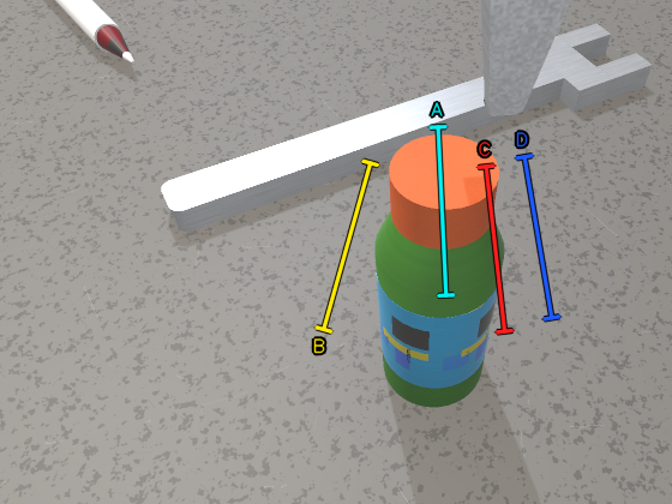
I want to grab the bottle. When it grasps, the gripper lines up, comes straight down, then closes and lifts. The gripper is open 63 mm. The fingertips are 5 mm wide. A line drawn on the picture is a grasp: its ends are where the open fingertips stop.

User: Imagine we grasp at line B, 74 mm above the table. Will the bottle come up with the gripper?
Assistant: No.
